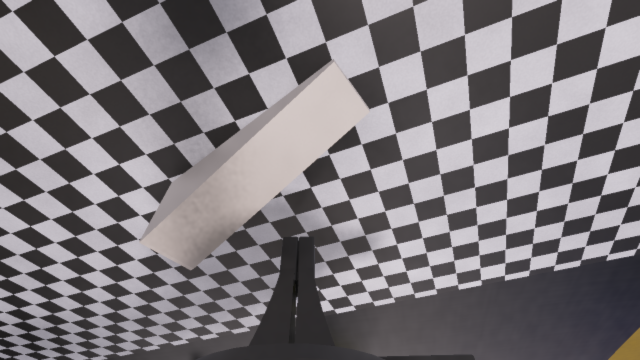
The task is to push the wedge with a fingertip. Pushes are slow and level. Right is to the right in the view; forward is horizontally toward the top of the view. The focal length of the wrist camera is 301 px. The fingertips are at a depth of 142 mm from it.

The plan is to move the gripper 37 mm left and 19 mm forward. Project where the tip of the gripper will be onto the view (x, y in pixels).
(210, 219)

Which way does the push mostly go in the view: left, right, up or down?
left

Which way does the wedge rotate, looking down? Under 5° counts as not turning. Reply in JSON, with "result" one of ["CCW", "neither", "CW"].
{"result": "CW"}

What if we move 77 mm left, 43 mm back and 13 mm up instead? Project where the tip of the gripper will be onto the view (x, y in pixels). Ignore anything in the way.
(157, 318)
